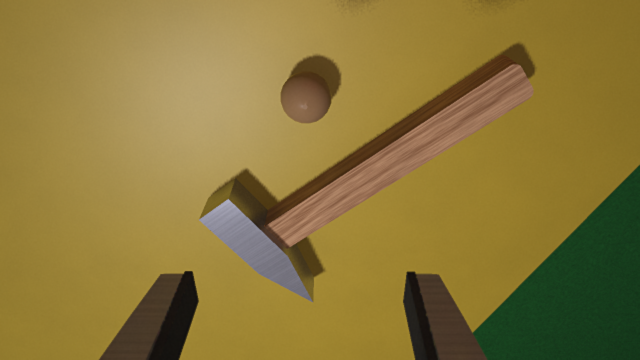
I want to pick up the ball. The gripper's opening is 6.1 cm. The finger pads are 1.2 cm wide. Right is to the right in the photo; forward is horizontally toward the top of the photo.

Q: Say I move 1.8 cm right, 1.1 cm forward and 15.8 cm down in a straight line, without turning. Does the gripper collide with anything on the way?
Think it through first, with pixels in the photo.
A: Path of the gripper's tip: (300, 286) to (343, 83)
Height above the table: 17.1 cm to 1.3 cm
After 14.6 cm, a finger hits the ball at (287, 101).
Answer: Yes.
